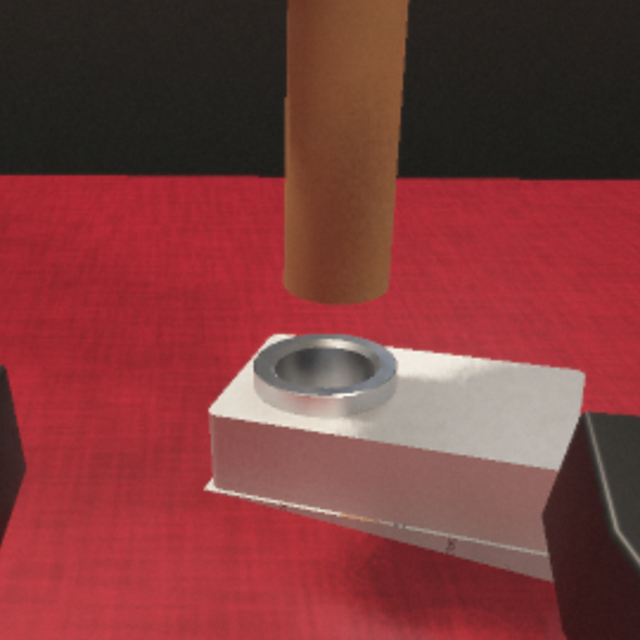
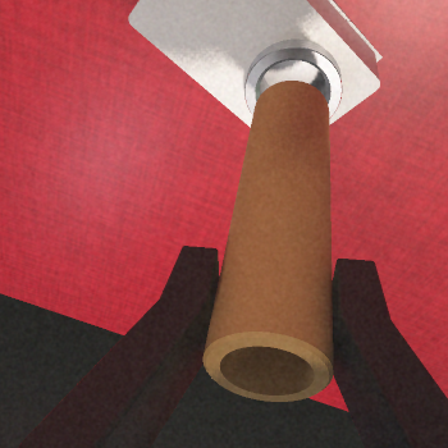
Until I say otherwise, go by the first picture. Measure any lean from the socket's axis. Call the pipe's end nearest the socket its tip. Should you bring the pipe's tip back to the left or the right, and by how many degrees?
The right, 2°

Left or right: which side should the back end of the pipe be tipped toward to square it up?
Left

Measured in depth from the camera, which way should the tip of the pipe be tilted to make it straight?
Toward the camera

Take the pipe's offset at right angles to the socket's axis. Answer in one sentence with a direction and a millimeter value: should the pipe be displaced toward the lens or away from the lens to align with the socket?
It should be displaced 6.9 mm away from the lens.

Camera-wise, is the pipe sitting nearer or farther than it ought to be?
nearer

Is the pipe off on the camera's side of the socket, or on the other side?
the camera's side

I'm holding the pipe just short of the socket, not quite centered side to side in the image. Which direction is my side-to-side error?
Rightward.

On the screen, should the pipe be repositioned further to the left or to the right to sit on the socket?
It should be repositioned further to the left.

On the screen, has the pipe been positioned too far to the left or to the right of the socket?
It has been positioned too far to the right.
